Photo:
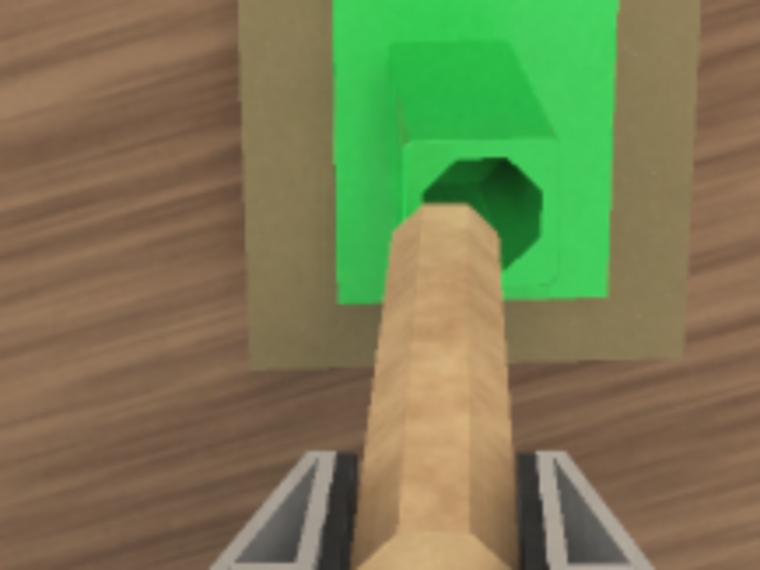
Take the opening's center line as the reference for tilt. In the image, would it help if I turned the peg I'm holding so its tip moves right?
No

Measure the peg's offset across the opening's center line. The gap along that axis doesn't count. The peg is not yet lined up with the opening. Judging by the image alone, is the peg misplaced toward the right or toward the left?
Toward the left

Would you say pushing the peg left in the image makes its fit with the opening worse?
Yes

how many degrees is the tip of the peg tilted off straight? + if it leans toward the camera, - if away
-3°

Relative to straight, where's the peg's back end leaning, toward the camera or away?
It's leaning toward the camera.

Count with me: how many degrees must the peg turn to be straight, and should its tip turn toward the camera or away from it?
3 degrees, toward the camera.

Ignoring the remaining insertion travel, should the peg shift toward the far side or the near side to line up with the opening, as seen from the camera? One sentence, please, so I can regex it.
It should shift toward the near side.
